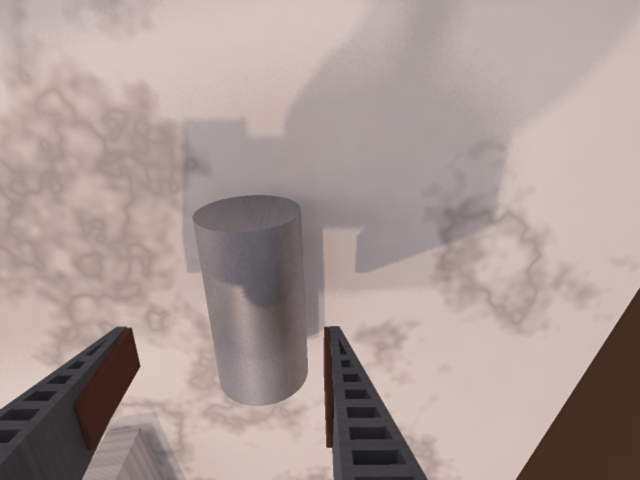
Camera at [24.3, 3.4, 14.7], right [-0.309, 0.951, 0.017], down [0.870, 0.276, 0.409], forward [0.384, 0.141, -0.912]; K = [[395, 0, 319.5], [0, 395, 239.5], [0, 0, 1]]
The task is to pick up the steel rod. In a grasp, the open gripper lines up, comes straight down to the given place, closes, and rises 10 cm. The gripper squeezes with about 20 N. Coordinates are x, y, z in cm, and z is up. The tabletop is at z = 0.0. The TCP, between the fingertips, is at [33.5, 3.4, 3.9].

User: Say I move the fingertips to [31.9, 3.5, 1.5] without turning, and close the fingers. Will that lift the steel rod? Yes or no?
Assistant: Yes
